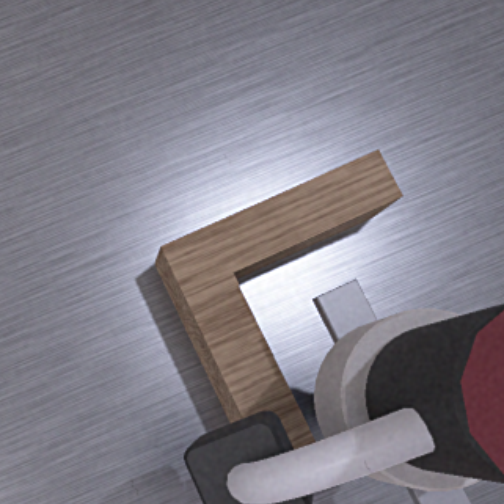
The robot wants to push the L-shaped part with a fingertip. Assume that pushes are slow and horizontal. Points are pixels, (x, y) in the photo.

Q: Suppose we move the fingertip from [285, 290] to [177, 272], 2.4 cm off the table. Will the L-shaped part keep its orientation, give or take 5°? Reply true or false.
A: true
